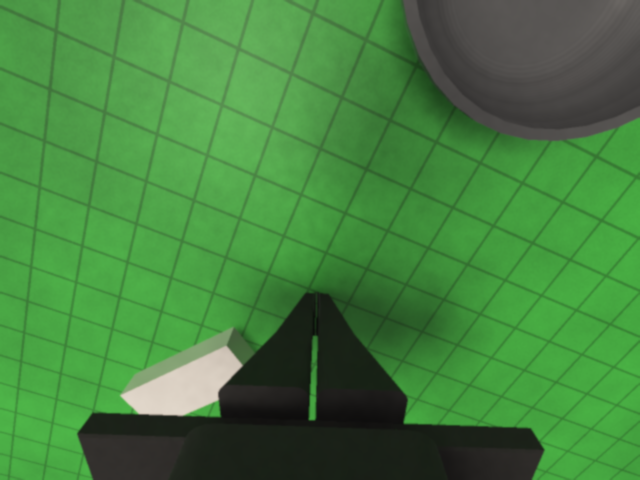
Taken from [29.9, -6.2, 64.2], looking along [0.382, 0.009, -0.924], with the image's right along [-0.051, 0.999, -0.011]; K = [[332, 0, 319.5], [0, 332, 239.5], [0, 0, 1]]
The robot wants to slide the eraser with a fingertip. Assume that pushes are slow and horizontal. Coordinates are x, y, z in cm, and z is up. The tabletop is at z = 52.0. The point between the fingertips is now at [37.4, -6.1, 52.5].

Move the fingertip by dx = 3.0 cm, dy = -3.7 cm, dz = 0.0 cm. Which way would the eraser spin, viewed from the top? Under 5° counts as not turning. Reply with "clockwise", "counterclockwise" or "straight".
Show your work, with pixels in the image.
The push goes from [316, 301] to [229, 355].
In the image, it goes mostly left.
The center of mass is at [193, 378].
The push's line passes through the center of mass.
Pushing left, through the center of mass, slides it with almost no turn.
Answer: straight
